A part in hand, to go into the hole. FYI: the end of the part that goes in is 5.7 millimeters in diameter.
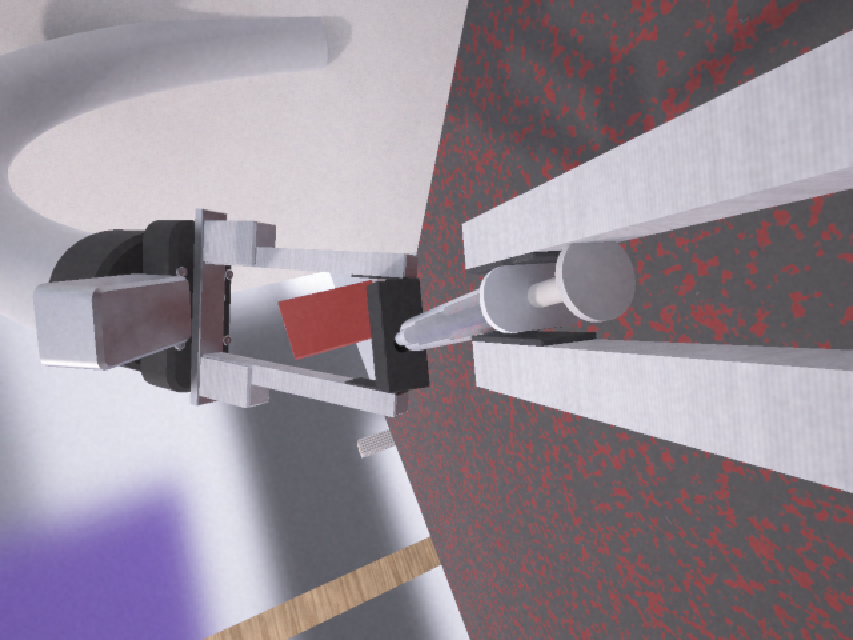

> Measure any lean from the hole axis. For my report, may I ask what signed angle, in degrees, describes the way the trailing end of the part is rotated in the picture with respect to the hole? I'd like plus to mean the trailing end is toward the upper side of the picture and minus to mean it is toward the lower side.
+5°
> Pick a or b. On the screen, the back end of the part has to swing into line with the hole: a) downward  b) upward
a
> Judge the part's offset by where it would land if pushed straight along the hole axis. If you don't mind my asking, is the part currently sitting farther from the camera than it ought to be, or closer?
closer
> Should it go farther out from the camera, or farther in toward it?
Farther out from the camera, 2.5 mm.
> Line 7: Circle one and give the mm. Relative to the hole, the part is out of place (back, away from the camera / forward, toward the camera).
Forward, toward the camera, 2.5 mm
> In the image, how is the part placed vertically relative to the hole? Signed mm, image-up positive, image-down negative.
+1.8 mm
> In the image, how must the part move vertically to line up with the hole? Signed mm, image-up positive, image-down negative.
-1.8 mm
